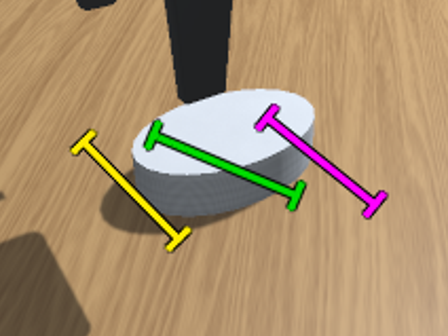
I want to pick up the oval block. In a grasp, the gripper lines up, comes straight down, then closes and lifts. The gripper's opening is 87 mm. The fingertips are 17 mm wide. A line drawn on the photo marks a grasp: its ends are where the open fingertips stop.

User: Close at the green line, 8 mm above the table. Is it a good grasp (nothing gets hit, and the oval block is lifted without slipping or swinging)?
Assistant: Yes.
